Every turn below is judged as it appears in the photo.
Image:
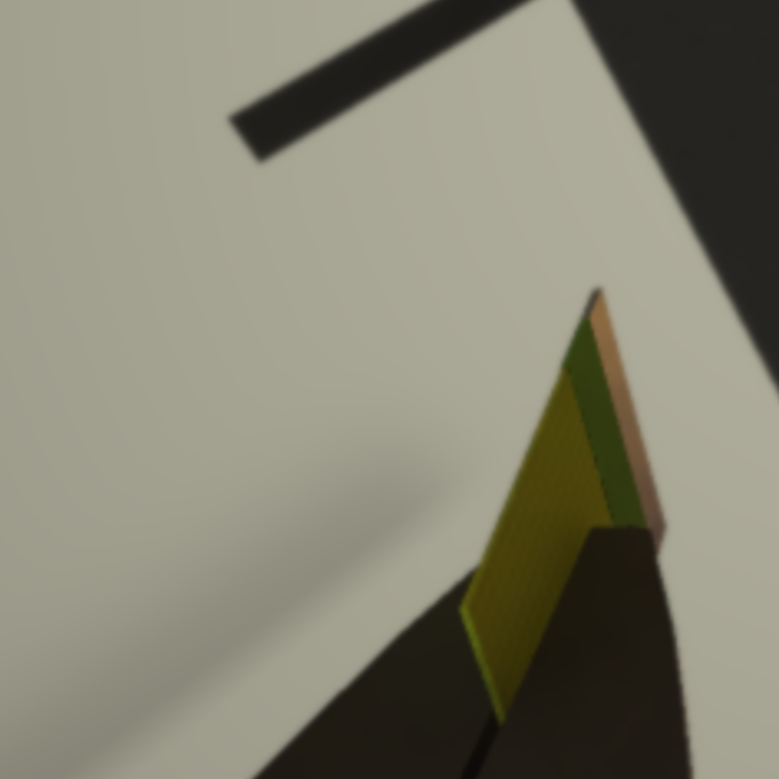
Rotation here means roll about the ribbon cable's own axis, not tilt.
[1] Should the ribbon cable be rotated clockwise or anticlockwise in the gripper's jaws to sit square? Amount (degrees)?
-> clockwise, 6°
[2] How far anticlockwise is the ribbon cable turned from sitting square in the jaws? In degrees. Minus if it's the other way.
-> 6
